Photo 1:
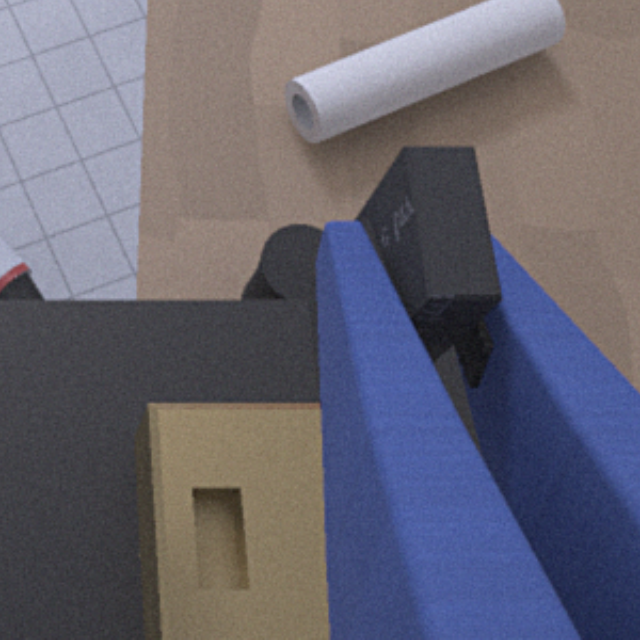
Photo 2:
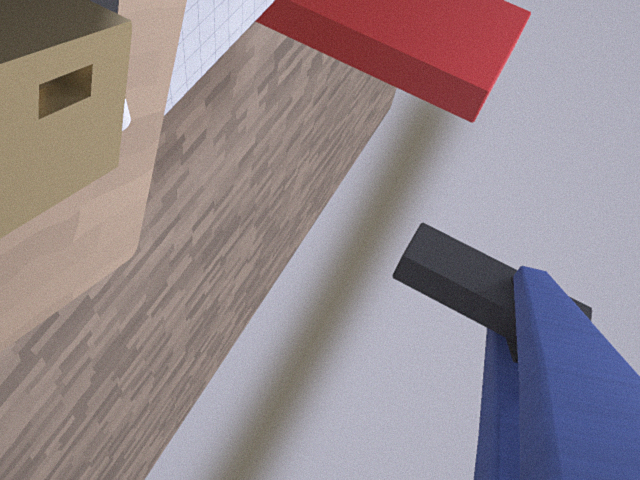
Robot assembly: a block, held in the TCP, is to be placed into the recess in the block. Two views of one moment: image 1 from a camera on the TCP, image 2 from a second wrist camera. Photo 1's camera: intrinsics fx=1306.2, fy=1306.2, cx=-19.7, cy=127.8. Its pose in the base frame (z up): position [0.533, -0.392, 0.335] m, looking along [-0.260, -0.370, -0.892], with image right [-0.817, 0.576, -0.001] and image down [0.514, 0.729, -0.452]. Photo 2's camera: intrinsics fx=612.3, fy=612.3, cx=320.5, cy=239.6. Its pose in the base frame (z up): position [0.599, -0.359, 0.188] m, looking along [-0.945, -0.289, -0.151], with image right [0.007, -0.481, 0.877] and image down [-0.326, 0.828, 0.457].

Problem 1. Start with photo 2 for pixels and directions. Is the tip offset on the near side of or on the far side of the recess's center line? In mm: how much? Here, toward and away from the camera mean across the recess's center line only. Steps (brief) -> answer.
Photo 2: tip at (406, 248), recess at (66, 90)
Photo 1: tip at (340, 352), recess at (220, 537)
Let g be the gap along the axis, d the offset away from photo 2's camera, and s the offset downward in photo 2
s ≈ -3.4 mm
In photo 2 it looks 74.1 mm out along the axis: 0.83 g + 0.56 d + 0.01 s = 74.1
In photo 1 it looks 25.4 mm out along the axis: 0.24 g + 0.95 d + 0.19 s = 25.4
Solving: g = 85.4 mm, d = 5.8 mm
Answer: far side, 5.8 mm
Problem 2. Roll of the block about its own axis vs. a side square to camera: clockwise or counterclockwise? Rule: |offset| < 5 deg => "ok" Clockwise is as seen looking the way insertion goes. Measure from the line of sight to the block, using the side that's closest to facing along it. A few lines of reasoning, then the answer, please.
Across its tip, its midline runs from (401, 259) to (412, 237)
Square to the camera, that would run from (399, 261) to (413, 235)
So it's rolled about 35° counterclockwise
Answer: counterclockwise
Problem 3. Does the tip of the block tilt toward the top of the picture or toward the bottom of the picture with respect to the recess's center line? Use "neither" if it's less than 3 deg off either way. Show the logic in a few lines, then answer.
Tip at (406, 248)
20 mm back along its center line: (490, 291)
If it were straight, that would be at (490, 291)
The difference has a component of 0.4 px toward the bottom of the picture
At about 4.67 px/mm, that's 0.4 / 4.67 = 0.1 mm
Its rear end leans asin(0.1 / 20) = 0° that way
Answer: neither
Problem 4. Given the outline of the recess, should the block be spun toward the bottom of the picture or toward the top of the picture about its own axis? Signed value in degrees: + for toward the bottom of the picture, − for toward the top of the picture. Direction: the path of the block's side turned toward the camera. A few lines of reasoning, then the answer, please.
Across its tip, its midline runs from (401, 259) to (412, 237)
Matched to the recess, that would run from (401, 259) to (412, 237)
So it's rolled about 0°
Answer: 0
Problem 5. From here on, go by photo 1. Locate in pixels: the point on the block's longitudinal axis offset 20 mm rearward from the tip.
(387, 296)
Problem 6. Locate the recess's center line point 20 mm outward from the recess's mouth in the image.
(240, 516)
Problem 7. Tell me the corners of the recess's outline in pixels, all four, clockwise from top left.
(191, 487), (241, 487), (250, 589), (199, 589)
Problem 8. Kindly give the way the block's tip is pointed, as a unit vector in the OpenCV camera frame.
[0.00, 0.45, 0.90]
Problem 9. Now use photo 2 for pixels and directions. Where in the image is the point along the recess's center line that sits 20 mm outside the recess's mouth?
(138, 128)
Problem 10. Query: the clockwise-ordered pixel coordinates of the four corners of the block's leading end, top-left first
(421, 221), (410, 242), (390, 277), (402, 254)
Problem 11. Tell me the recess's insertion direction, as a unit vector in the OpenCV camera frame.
[-0.88, -0.46, 0.15]
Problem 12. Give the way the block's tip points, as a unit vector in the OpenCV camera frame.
[-0.87, -0.46, 0.16]
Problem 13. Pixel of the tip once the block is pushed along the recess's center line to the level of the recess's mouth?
(87, 85)
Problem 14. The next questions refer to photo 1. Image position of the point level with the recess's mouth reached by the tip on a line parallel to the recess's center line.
(222, 496)
